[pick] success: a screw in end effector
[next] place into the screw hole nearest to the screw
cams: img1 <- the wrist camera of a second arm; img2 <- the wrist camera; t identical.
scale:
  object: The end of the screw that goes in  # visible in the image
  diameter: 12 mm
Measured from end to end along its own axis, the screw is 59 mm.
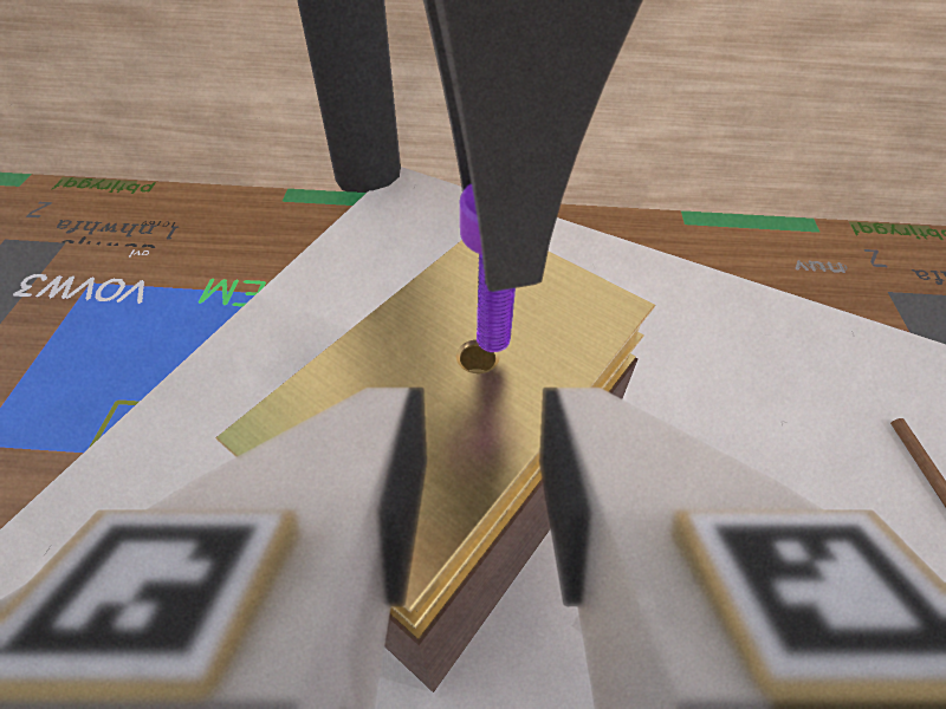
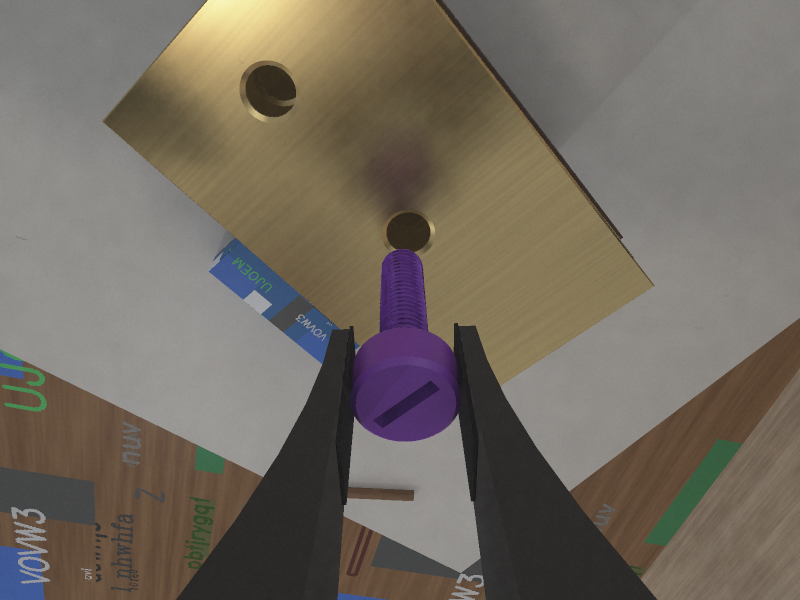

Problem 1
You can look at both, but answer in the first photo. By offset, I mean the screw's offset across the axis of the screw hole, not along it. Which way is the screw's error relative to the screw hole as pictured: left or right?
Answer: Right
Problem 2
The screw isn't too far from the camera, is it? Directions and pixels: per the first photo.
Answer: No, it isn't.
